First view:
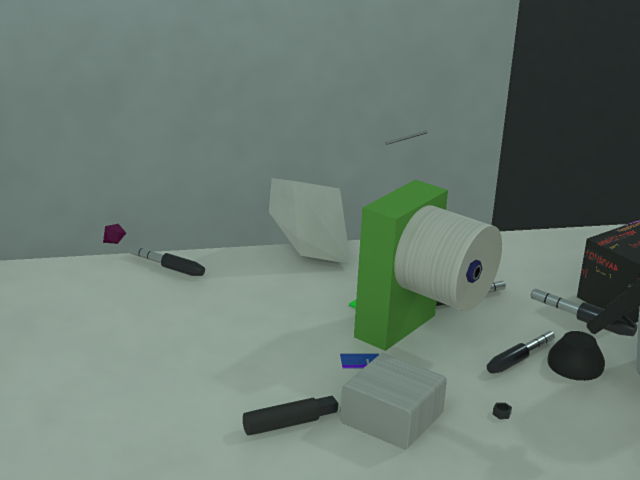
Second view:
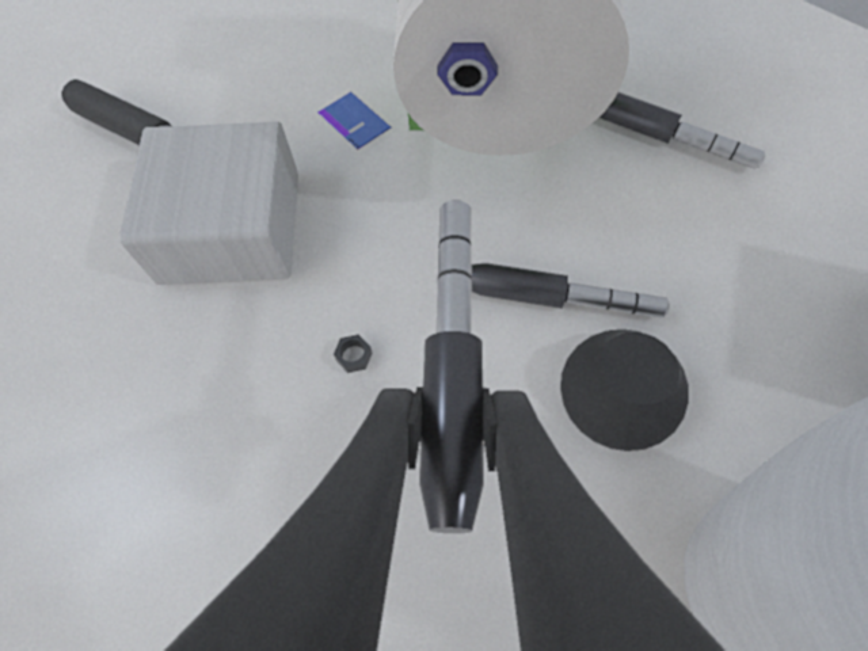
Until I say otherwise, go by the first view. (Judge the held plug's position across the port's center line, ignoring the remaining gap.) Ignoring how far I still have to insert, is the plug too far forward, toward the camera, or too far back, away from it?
It's too far forward.
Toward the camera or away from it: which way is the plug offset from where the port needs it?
Toward
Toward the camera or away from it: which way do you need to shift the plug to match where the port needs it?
Away
